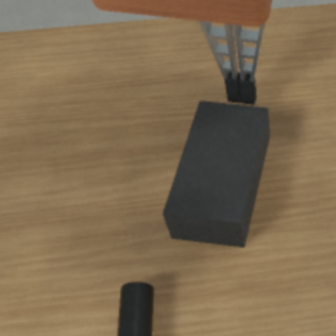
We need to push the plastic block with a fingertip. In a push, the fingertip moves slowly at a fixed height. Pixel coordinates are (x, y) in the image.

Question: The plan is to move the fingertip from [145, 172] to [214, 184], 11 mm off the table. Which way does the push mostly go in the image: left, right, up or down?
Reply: right

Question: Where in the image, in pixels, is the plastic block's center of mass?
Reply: [221, 171]

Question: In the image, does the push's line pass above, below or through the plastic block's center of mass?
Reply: Below it

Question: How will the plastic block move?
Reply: It slides, and turns counterclockwise by about 20° (seen from above).
